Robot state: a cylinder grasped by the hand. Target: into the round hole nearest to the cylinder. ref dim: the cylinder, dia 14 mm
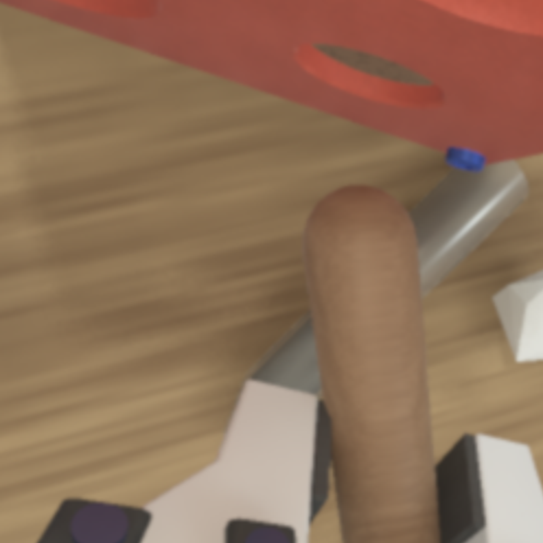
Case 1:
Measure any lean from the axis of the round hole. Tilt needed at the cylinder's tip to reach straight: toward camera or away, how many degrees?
Toward, 2.2°
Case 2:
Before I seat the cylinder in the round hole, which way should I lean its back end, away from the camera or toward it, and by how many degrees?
Away from the camera, by 2.2 degrees.
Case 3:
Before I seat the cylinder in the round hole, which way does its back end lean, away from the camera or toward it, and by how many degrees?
Toward the camera, by 2.2 degrees.
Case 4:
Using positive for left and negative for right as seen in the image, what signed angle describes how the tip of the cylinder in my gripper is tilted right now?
19.1°
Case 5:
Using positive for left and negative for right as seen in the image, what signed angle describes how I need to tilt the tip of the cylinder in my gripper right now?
-19.1°
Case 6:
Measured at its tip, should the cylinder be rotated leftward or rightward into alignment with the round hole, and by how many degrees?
Rightward, 19.1°
